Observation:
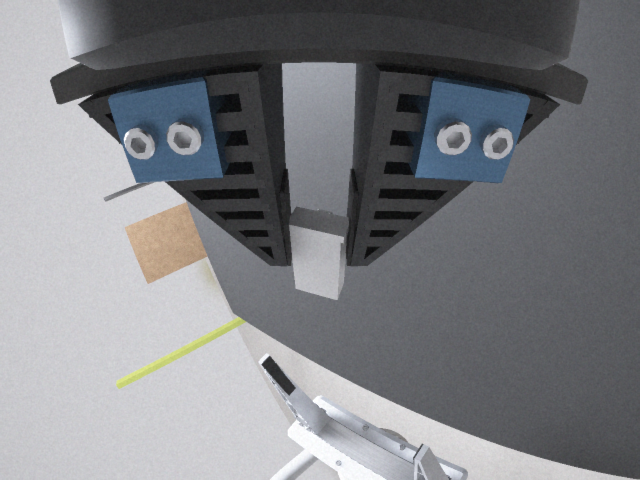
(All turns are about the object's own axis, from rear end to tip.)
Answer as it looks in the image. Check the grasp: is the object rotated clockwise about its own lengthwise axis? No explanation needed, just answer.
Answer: yes
